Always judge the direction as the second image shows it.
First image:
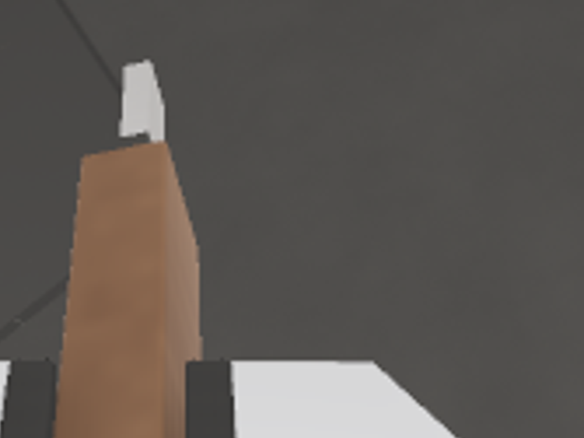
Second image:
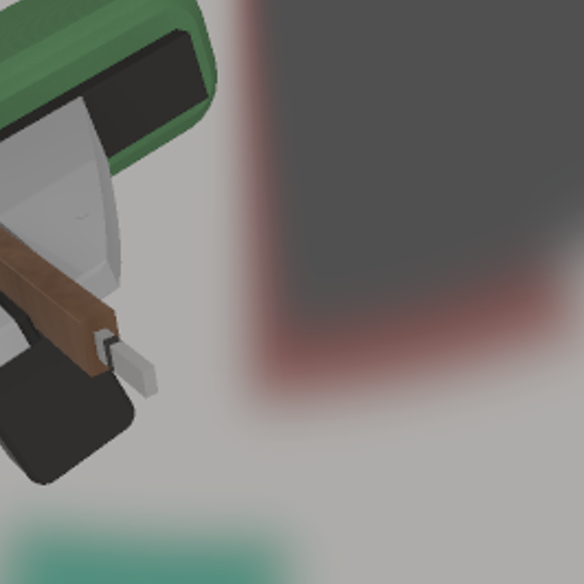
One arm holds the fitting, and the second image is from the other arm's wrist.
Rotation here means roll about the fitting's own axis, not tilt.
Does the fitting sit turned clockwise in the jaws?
yes
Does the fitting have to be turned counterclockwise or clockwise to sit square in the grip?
counterclockwise
